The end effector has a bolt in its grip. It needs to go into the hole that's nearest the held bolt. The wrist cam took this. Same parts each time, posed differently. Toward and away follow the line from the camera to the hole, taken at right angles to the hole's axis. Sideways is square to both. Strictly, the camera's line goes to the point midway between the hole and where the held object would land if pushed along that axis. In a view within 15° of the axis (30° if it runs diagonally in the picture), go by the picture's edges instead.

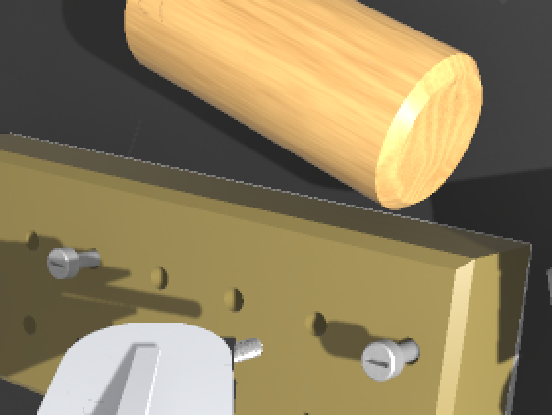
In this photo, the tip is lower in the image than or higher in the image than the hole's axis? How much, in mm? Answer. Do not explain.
0.9 mm lower
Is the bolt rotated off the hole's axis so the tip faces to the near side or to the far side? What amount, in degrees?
1° to the near side
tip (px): (255, 347)
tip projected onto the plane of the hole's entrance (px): (315, 330)
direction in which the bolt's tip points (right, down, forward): [0.63, -0.15, 0.76]

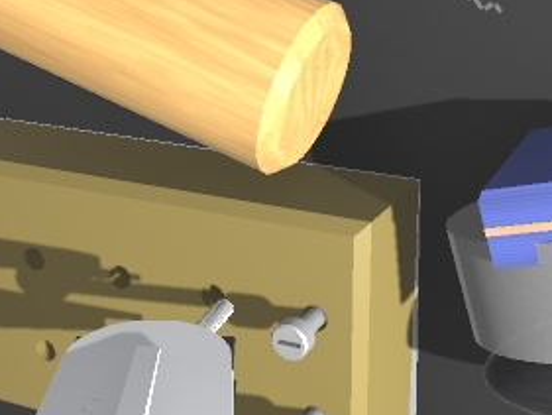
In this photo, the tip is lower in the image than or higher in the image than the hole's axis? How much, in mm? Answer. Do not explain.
2.3 mm lower
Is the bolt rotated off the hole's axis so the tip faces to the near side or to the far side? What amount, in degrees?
5° to the far side
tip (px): (224, 307)
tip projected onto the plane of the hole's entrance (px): (232, 301)
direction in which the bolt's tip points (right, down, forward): [0.35, -0.43, 0.83]

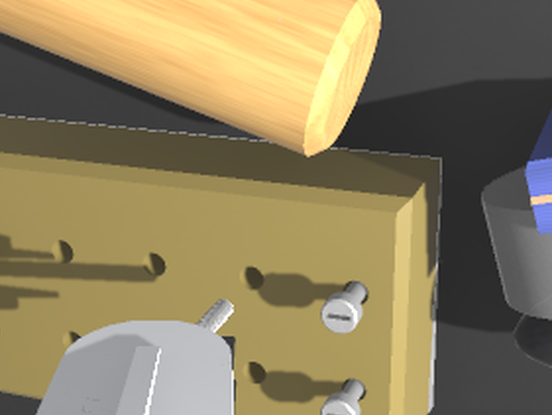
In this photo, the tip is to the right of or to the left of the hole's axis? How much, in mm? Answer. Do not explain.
0.0 mm
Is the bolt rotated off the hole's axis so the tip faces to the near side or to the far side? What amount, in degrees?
0°
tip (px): (224, 307)
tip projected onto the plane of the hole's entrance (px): (251, 278)
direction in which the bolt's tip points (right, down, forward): [0.35, -0.43, 0.83]

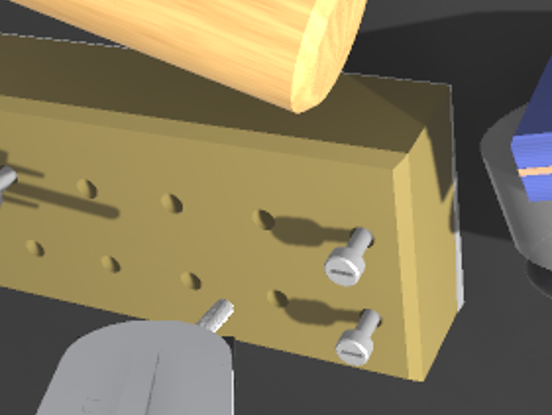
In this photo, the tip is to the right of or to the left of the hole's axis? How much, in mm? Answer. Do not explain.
2.9 mm right
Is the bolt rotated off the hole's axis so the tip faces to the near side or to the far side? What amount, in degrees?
17° to the far side
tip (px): (224, 307)
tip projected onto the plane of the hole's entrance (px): (279, 228)
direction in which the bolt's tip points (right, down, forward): [0.35, -0.43, 0.83]

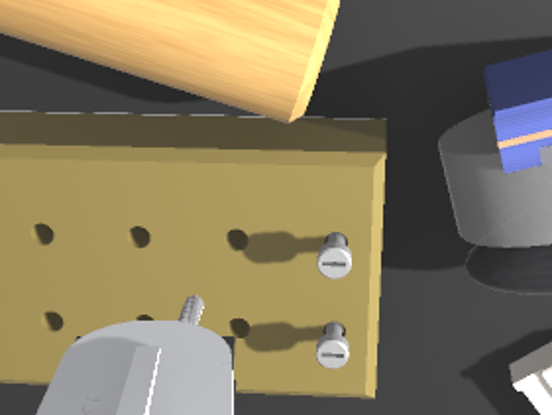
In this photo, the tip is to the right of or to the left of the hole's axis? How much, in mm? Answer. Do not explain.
3.3 mm left
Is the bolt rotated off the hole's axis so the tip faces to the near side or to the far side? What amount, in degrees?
1° to the far side
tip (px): (194, 303)
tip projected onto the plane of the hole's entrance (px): (217, 236)
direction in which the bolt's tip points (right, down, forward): [0.09, -0.45, 0.89]

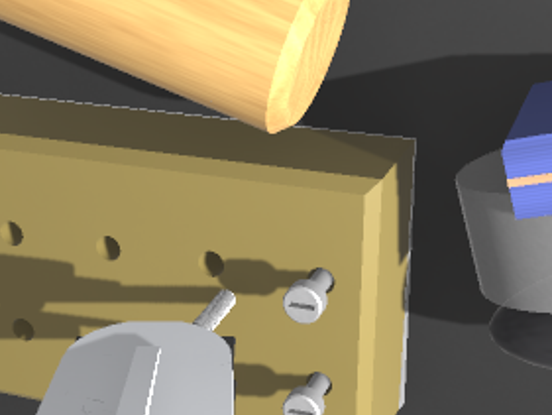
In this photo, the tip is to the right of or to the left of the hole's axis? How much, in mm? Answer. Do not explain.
5.2 mm right
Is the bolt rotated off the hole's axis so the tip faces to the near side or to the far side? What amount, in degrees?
5° to the near side
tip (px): (227, 297)
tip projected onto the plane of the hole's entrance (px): (229, 295)
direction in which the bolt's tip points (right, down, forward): [0.38, -0.50, 0.78]

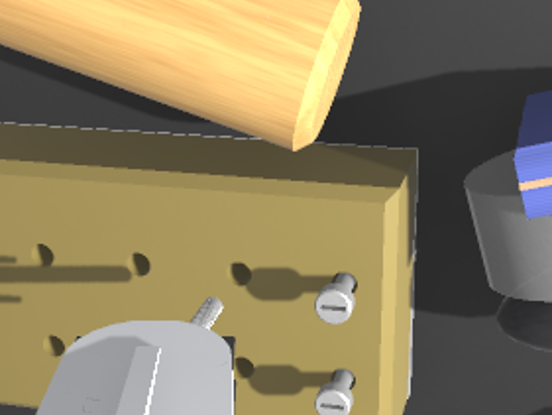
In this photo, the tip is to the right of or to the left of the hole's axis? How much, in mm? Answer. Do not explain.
0.5 mm left
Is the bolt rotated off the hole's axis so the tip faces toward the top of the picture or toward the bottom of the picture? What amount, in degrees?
0°
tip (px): (213, 305)
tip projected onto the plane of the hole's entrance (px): (236, 273)
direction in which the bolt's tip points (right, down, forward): [0.26, -0.45, 0.86]

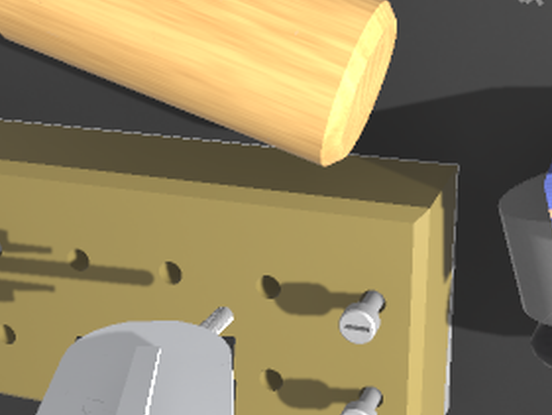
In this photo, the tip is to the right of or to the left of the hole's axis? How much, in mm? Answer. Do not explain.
2.3 mm left
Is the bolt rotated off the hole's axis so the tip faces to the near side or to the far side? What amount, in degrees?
4° to the far side
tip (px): (224, 315)
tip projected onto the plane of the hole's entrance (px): (252, 283)
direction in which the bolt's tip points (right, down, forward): [0.35, -0.38, 0.86]
